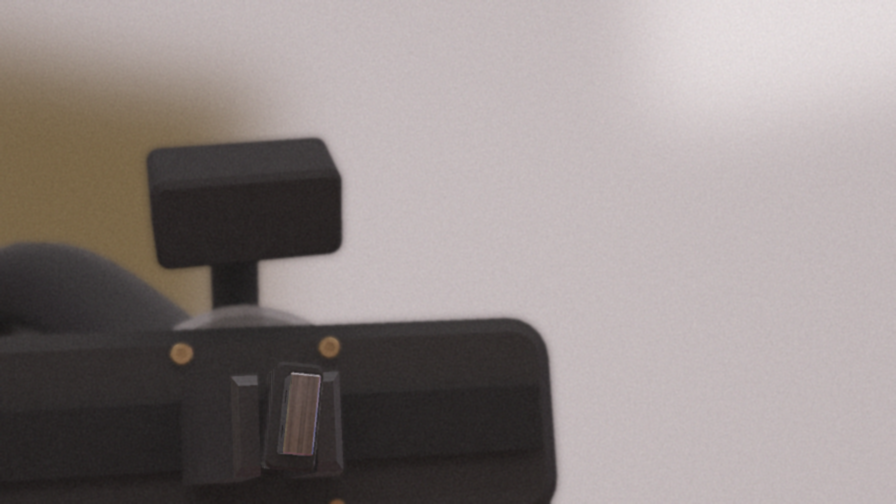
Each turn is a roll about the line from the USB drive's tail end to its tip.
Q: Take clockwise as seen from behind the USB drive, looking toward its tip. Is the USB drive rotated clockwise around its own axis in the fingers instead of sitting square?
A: no
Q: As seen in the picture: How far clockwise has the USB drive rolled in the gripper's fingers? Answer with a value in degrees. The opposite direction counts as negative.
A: 8
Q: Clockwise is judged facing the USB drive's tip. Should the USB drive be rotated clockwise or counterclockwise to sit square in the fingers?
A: counterclockwise
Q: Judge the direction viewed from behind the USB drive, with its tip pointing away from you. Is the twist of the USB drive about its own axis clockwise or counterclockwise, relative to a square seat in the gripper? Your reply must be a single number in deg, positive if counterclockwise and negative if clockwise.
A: 8
